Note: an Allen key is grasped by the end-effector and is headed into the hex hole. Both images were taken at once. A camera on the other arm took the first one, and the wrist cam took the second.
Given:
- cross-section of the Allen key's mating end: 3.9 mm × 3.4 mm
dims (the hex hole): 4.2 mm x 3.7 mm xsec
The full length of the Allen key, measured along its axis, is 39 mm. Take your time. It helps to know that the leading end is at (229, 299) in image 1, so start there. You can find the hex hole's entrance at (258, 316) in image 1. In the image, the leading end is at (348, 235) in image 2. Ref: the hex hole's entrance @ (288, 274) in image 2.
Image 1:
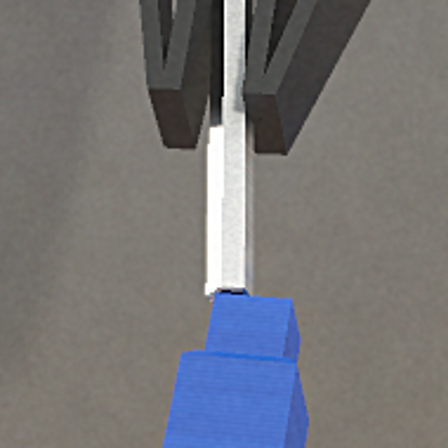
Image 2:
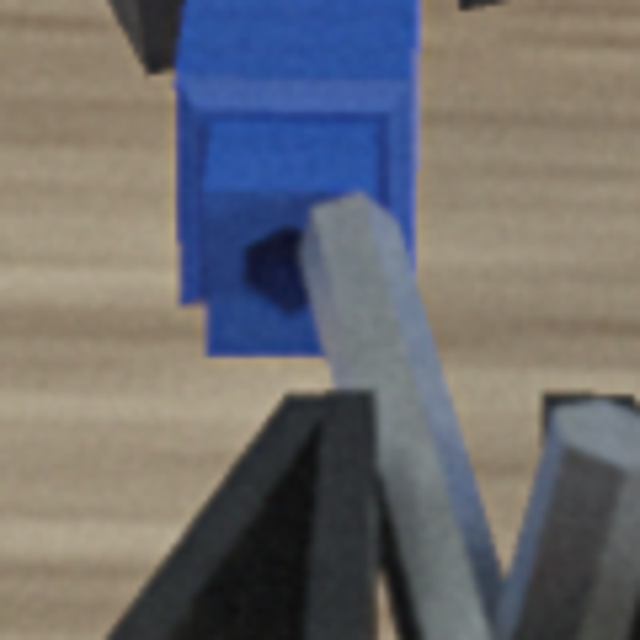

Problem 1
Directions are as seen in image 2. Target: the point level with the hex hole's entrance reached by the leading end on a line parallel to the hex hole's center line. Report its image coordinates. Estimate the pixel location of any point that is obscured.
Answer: (348, 230)
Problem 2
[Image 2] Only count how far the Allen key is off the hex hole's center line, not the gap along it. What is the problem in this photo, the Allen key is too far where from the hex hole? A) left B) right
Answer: B
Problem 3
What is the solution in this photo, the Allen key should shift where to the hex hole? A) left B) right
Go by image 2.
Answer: A
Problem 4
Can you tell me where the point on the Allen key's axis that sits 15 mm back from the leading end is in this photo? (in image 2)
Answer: (403, 437)
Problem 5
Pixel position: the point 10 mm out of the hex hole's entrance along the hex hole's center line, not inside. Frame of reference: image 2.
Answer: (278, 405)
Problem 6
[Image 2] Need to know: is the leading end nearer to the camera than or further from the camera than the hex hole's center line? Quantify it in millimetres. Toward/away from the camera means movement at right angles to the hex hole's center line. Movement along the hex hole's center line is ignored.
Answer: 2.0 mm nearer
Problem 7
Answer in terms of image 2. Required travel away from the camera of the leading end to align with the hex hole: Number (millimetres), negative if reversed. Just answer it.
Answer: 2.0
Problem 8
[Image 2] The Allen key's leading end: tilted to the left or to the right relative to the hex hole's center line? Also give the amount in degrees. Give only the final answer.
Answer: 9° left
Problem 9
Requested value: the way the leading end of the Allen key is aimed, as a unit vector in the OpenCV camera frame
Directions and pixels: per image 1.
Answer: [-0.03, 0.80, -0.61]
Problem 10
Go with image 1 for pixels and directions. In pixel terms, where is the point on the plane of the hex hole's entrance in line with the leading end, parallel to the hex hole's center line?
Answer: (229, 303)
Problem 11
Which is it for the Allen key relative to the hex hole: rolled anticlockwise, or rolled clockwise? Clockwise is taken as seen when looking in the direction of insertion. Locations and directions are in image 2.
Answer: Clockwise
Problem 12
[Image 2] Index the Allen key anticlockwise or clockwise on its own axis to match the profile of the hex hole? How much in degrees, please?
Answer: 14° anticlockwise
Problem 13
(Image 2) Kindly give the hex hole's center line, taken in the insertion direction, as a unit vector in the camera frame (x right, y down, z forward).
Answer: [0.03, -0.26, 0.96]
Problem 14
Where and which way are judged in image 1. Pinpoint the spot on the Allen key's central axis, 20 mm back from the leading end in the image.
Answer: (231, 108)
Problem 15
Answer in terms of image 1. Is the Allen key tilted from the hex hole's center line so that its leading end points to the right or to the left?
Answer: Right
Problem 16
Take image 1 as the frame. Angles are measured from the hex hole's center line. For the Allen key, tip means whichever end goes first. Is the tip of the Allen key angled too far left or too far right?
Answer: Too far right
